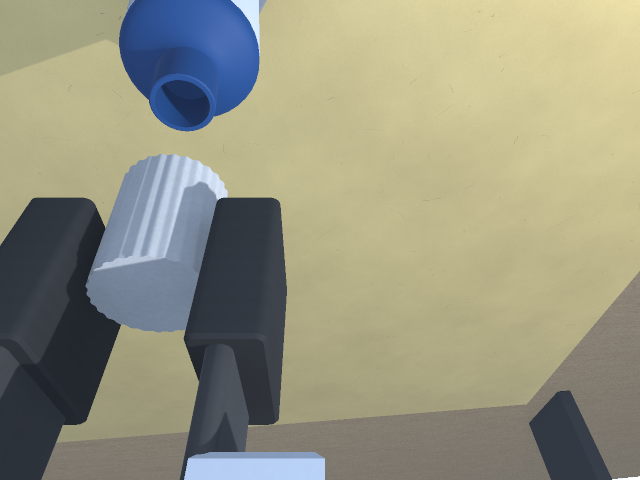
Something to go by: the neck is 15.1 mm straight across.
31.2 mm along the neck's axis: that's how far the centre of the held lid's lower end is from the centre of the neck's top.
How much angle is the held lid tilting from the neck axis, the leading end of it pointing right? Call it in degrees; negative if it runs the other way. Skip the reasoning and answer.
2
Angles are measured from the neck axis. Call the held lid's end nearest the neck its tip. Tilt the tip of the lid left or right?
Left
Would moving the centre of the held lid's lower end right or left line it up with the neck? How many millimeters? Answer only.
1.9 mm left
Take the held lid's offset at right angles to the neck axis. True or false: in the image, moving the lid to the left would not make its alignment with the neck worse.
True
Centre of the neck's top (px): (182, 104)
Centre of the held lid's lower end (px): (176, 195)
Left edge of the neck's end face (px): (148, 96)
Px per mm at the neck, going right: 4.6
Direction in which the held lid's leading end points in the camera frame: [-0.06, -0.72, 0.69]
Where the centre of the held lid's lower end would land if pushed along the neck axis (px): (191, 106)
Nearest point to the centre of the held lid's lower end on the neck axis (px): (165, 194)
